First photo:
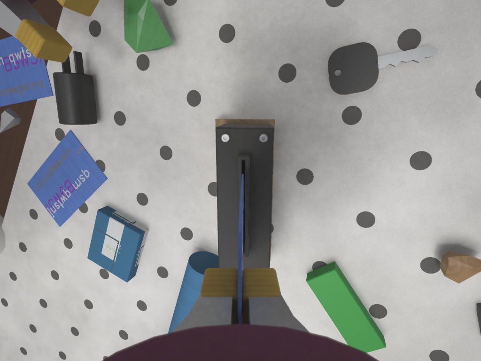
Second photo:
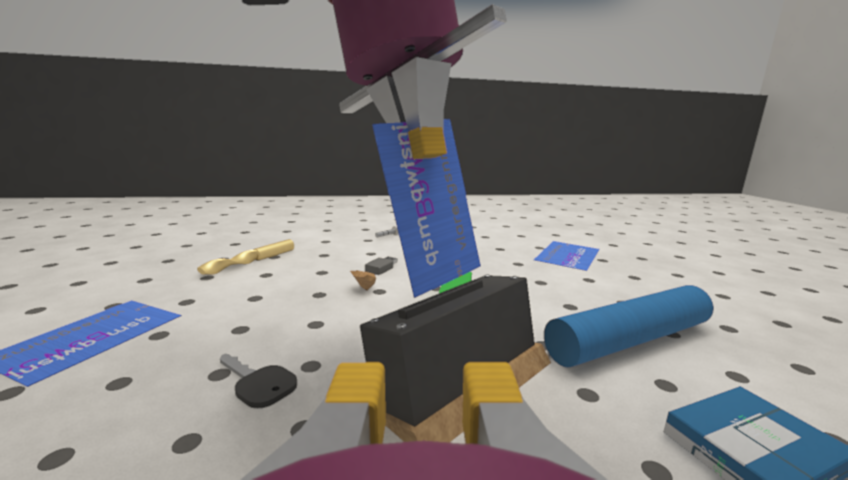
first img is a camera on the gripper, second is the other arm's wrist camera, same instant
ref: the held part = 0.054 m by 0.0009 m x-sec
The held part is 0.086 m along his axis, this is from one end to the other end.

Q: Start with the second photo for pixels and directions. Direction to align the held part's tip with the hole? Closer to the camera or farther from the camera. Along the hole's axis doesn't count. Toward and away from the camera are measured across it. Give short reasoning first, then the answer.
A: The second photo: leading end at (450, 281), hole at (443, 293)
The first photo: leading end at (242, 222), hole at (243, 208)
Let g be the gap along the axis, d the offset away from the second photo's camera, and s the offset to the right in the second photo
s ≈ 4.5 mm
In the second photo it looks 5.9 mm out along the axis: 0.97 g + 0.25 d = 5.9
In the first photo it looks 0.6 mm across the axis (right is positive): 0.79 d - 0.61 s = 0.6
Solving: g = 5.0 mm, d = 4.2 mm
Answer: closer

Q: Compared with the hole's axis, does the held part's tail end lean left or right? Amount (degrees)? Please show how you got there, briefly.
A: Leading end at (450, 281)
50 mm back along its center line: (429, 190)
If it were straight, that would be at (437, 189)
The difference has a component of 7.4 px left
At about 1.9 px/mm, that's 7.4 / 1.9 = 3.9 mm
Its tail end leans asin(3.9 / 50) = 4° that way, so its leading end points right
Answer: left, 4°

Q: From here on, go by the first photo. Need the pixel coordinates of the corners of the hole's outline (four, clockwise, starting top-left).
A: (241, 161), (244, 161), (244, 252), (241, 251)

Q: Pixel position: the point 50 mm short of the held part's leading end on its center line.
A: (241, 266)

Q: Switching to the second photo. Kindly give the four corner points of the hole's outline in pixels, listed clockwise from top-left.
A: (405, 307), (473, 280), (476, 280), (407, 308)

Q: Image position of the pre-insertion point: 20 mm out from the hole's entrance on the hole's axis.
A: (438, 256)

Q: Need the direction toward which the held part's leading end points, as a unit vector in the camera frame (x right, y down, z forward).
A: [0.22, 0.97, 0.12]

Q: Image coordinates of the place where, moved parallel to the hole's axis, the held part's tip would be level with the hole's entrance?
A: (451, 290)

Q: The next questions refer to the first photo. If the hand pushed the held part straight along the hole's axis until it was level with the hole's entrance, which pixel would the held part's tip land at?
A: (242, 219)
